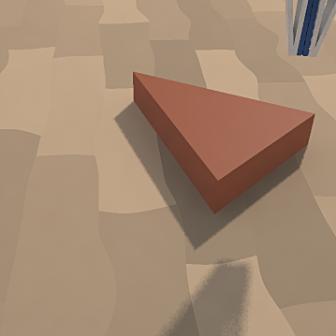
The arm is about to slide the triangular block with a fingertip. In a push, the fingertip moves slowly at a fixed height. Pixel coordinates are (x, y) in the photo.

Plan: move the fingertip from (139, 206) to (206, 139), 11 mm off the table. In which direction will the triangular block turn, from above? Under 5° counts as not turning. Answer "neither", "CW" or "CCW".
CCW
